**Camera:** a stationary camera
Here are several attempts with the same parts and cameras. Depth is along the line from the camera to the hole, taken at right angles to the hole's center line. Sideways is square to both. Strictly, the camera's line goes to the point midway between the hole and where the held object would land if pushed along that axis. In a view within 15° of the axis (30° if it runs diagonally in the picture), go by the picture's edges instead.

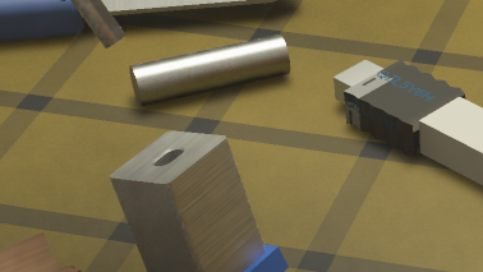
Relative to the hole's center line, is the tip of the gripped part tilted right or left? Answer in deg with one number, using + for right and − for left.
16
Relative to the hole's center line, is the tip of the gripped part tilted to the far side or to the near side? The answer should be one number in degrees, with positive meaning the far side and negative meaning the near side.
-20
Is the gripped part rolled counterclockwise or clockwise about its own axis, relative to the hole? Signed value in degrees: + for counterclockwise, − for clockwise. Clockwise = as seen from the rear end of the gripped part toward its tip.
22
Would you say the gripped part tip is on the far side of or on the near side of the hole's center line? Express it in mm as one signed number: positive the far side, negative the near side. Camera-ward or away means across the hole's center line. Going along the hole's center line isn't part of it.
1.9
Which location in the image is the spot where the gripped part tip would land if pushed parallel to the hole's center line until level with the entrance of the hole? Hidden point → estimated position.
(159, 155)
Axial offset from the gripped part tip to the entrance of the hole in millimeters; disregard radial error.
26.6 mm

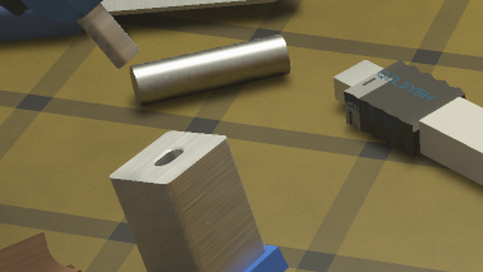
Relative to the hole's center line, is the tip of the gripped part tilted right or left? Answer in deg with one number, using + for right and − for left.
20
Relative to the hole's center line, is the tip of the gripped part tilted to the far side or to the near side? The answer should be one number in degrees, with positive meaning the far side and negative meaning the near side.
-14
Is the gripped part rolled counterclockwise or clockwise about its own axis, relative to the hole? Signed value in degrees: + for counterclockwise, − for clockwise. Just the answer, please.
0
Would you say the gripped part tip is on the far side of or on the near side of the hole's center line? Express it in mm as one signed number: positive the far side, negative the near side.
-1.7
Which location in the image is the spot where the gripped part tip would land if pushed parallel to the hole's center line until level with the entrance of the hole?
(166, 160)
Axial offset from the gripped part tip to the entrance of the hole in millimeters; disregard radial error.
23.6 mm

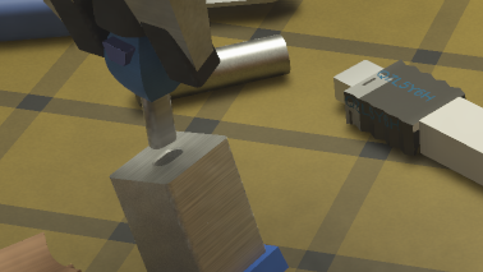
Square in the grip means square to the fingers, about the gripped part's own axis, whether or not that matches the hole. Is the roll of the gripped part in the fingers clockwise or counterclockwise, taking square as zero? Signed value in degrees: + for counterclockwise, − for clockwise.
-10
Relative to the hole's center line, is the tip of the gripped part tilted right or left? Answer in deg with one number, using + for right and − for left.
-9
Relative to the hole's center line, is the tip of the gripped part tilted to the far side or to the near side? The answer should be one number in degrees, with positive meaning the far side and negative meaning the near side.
10
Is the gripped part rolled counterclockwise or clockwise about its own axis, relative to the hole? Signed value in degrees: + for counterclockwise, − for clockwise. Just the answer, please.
-10
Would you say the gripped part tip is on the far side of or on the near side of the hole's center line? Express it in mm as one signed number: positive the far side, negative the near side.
0.2
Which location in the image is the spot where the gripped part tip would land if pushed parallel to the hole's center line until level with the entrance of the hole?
(168, 156)
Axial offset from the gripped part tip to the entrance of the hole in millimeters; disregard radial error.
3.4 mm

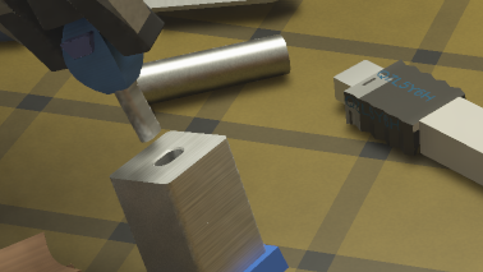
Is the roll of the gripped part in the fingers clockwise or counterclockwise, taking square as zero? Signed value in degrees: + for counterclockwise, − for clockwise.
18
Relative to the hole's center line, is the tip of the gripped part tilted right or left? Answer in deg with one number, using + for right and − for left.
8
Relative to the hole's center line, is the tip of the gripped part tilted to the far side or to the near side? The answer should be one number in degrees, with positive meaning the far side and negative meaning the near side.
-8
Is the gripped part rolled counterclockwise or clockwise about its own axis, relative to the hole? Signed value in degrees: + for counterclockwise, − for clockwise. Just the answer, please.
18
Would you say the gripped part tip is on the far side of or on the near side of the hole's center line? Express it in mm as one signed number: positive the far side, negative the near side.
6.8
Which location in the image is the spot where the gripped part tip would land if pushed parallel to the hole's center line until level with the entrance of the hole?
(155, 147)
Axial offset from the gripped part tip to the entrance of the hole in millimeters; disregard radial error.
2.8 mm

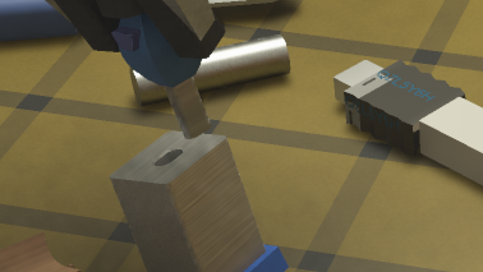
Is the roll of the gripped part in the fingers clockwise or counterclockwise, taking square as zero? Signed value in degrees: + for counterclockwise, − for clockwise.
-12
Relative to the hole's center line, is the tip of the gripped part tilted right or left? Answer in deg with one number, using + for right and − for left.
2
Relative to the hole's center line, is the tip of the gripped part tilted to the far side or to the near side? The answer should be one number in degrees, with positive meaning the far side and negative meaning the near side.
-3
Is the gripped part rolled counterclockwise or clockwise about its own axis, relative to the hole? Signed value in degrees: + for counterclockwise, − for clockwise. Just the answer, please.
-12
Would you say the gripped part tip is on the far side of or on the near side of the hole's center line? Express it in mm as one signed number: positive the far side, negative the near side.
-3.8
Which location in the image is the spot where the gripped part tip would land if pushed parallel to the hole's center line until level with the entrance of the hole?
(205, 151)
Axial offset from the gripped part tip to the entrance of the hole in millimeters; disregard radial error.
4.7 mm

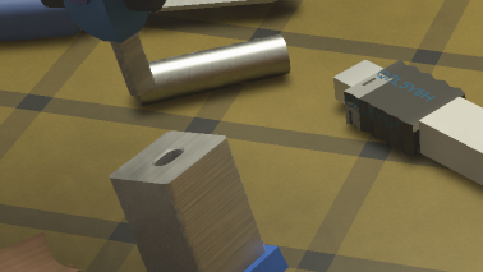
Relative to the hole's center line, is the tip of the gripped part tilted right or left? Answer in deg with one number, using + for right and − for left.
0
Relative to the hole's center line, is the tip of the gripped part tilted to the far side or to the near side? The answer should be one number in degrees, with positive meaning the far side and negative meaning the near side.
0
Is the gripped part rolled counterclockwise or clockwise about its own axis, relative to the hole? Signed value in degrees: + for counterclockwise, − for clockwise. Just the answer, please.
0
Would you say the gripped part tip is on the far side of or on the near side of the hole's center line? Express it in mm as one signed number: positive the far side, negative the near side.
0.0
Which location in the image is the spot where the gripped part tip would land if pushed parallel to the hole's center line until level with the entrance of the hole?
(168, 156)
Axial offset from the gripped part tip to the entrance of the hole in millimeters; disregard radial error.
16.0 mm
